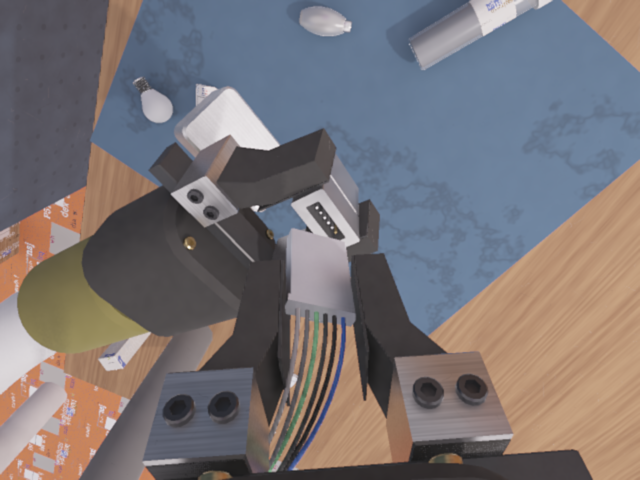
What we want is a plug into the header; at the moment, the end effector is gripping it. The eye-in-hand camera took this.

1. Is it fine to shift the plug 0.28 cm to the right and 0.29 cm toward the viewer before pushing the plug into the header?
Not yet. That move goes the wrong way. Tilt the plug's rear end 6° to the left, pivoting on its tip. Turn it 37° clockwise, as seen from its rear end. Shift the plug 0.28 cm to the right and 0.29 cm away from the viewer. Then push it straight in.
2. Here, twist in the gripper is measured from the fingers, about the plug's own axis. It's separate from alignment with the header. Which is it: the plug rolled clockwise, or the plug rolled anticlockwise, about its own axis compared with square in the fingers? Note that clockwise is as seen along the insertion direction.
Clockwise
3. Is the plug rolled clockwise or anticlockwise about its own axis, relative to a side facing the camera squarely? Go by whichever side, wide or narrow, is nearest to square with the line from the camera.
Clockwise
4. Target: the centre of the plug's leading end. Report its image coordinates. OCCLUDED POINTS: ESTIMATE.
[316, 240]
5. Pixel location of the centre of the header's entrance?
[326, 223]
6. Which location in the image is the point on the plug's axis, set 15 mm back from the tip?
[318, 274]
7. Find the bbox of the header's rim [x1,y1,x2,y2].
[305, 200, 346, 243]
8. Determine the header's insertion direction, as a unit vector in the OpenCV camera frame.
[0.06, -0.65, 0.76]
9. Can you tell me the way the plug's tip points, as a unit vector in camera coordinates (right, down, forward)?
[-0.06, -0.63, 0.77]
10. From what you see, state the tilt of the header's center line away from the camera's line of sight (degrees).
39
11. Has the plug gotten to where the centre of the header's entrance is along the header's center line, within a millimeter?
No
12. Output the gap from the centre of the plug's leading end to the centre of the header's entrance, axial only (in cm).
1.26
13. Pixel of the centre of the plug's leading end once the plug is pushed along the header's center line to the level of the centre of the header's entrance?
[318, 215]
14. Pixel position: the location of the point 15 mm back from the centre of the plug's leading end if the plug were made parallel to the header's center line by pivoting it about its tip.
[312, 274]
